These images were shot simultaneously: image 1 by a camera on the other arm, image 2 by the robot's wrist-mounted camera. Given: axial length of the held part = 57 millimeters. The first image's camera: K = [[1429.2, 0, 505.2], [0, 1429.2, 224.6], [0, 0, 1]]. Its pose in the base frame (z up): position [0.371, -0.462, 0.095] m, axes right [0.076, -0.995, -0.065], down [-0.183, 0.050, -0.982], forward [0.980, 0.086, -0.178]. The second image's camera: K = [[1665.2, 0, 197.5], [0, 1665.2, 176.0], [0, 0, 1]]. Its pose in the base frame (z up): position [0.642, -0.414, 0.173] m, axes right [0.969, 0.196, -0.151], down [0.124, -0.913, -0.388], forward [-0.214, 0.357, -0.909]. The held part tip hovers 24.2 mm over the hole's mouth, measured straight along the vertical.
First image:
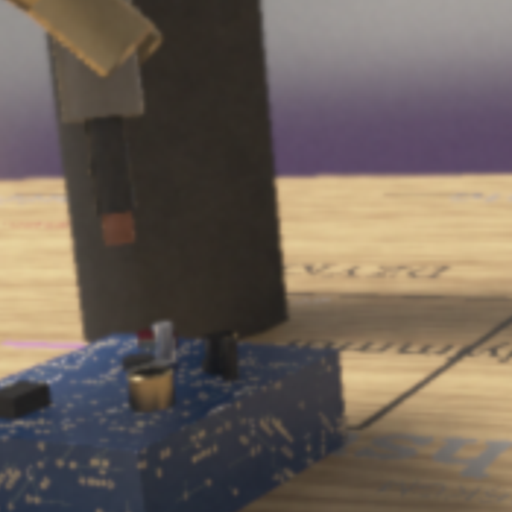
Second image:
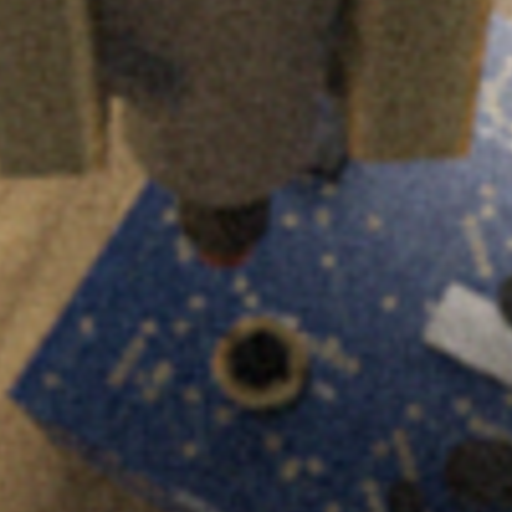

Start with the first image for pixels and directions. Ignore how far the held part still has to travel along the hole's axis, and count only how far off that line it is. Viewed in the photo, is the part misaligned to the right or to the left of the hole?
Left
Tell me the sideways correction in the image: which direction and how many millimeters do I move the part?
Right, 2.5 mm
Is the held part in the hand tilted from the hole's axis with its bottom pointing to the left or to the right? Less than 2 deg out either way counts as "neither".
neither
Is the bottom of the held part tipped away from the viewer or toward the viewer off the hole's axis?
Toward
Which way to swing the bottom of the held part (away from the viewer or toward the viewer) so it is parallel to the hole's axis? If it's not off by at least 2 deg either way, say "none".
Away
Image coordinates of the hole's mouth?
[149, 371]
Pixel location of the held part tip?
[120, 243]
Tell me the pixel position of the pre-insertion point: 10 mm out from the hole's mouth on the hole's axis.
[143, 318]
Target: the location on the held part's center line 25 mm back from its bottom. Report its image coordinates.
[102, 104]
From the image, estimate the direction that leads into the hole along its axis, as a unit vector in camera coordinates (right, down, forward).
[0.07, 0.98, 0.18]
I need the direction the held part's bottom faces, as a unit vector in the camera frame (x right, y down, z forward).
[0.11, 0.99, 0.05]
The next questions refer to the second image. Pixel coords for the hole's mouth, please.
[260, 359]
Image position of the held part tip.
[224, 240]
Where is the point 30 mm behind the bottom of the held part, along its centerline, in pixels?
[221, 55]
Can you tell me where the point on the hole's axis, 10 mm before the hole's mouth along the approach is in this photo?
[247, 325]
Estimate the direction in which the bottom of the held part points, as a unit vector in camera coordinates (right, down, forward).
[0.02, 0.42, 0.91]
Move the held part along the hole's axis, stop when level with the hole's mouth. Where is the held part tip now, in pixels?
[260, 332]
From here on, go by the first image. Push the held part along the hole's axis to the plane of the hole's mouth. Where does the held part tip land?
[135, 373]
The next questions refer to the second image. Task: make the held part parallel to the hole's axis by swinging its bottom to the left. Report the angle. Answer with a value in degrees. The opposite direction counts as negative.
-8
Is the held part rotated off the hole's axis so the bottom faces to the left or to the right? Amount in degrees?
Left, 8 deg
